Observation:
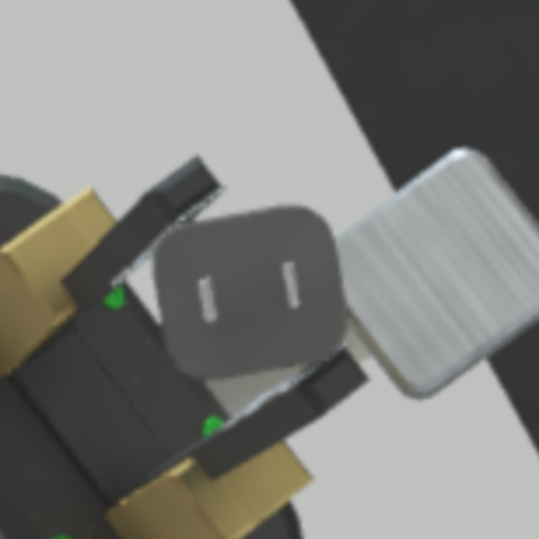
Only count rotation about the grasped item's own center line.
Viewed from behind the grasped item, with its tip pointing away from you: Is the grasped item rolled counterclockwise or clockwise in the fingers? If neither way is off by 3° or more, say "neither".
counterclockwise
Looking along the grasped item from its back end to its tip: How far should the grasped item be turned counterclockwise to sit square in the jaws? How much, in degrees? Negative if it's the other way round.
-27
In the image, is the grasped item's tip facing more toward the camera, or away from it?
toward
